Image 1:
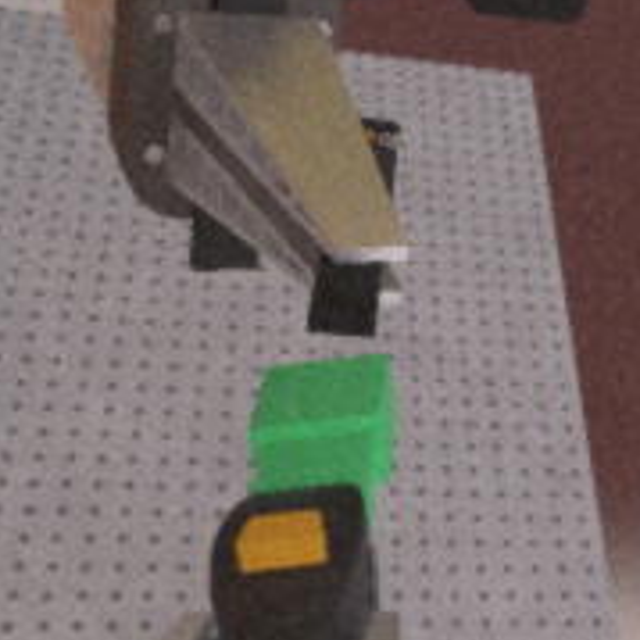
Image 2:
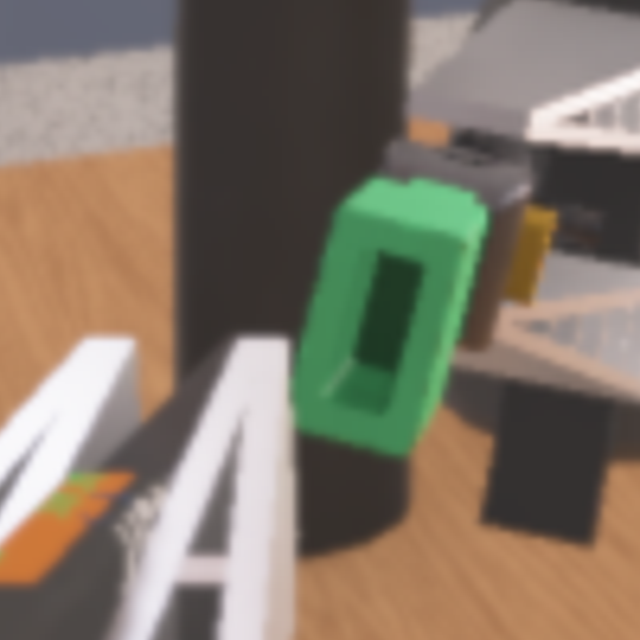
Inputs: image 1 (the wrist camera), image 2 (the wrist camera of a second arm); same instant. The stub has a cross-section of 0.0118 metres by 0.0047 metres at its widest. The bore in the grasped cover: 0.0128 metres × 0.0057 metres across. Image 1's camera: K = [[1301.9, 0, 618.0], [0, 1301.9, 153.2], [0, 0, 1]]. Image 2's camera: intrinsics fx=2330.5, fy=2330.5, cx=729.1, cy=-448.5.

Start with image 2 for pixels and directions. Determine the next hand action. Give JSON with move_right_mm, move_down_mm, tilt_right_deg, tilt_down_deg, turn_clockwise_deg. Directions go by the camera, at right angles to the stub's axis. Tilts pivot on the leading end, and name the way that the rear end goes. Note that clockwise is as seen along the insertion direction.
{"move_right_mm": -3.8, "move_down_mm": 0.1, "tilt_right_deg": 0, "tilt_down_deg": -1, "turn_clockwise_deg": 14}

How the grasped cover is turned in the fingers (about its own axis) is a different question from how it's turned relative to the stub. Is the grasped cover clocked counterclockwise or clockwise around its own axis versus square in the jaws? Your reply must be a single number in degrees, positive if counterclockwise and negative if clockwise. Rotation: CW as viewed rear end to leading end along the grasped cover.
+4
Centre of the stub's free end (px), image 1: (341, 322)
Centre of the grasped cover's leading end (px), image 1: (331, 391)
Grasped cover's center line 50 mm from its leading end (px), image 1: (293, 611)
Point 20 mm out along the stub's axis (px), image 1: (333, 380)
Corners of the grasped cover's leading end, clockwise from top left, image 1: (264, 365), (387, 351), (396, 416), (276, 430)
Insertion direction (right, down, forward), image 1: [-0.13, -0.34, 0.93]
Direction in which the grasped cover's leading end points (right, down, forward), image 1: [-0.12, -0.34, 0.93]
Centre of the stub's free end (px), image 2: (255, 422)
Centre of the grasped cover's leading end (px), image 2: (374, 331)
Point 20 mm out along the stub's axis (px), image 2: (307, 358)
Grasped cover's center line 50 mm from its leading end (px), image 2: (446, 235)
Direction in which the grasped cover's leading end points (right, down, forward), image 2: [0.00, -0.13, -0.99]
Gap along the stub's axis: 3.0 cm
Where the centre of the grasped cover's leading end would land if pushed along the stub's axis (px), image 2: (309, 420)
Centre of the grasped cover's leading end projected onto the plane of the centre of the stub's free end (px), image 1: (345, 303)
